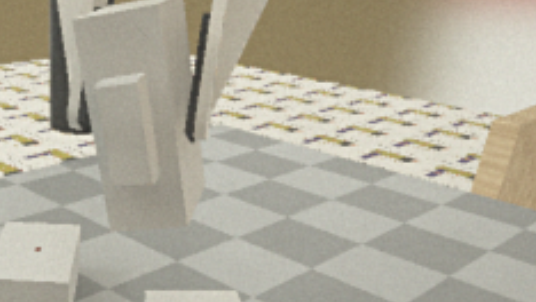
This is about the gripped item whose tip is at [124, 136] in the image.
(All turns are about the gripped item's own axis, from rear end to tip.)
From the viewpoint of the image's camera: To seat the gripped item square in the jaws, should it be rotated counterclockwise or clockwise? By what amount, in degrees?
Clockwise, 12 degrees

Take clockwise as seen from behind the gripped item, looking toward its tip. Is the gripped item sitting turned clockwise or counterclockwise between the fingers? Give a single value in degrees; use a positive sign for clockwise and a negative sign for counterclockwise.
+12

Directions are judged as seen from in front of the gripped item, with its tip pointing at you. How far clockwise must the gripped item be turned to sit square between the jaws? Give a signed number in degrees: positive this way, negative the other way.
+12

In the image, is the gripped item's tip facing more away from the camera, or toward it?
Toward
